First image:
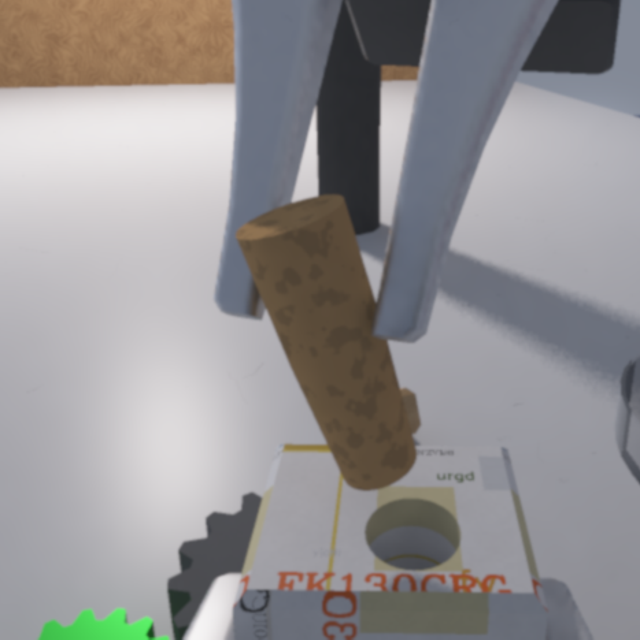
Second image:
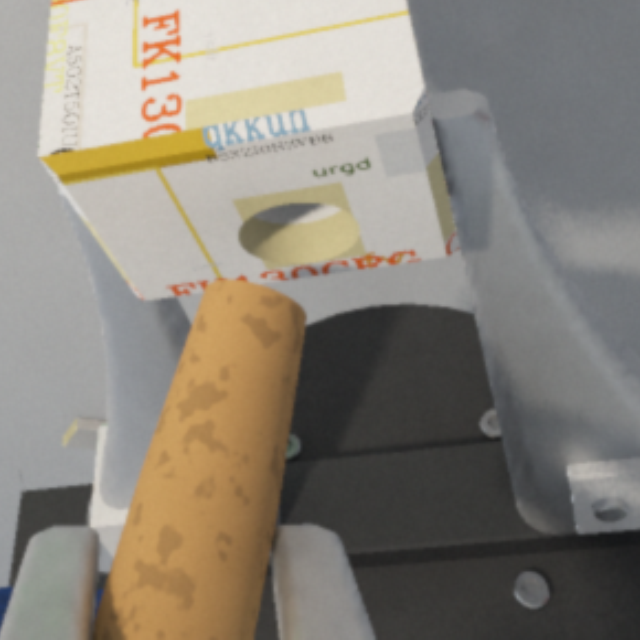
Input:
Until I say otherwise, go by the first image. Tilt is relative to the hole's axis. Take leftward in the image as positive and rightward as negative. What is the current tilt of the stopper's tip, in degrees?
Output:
-17°
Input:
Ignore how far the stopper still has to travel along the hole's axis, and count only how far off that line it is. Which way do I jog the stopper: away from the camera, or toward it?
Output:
toward
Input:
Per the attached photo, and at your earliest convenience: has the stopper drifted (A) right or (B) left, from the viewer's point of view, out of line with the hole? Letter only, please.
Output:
B
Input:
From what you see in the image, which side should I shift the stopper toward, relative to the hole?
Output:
The right
